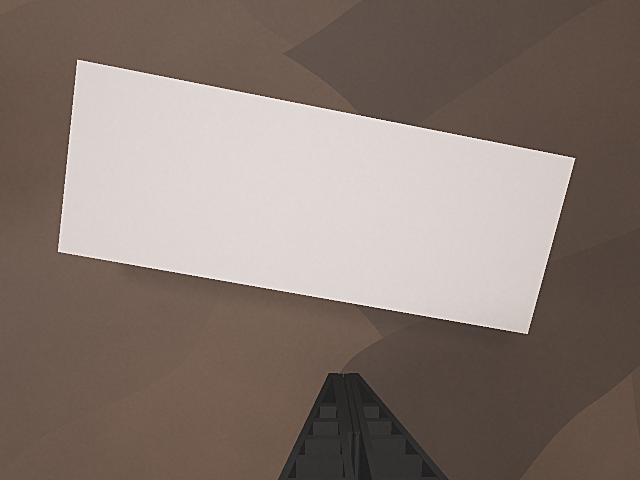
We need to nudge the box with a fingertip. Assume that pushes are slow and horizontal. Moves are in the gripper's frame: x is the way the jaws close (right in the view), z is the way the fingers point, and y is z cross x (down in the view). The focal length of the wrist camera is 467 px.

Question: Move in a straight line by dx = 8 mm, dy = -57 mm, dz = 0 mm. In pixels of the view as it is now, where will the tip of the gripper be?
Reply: [377, 194]

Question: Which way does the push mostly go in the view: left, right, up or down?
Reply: up

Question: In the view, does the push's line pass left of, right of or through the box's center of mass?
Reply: Right of it

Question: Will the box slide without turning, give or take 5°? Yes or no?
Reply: No

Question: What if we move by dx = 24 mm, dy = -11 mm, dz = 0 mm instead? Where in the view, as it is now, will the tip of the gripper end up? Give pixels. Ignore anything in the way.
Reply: [431, 362]
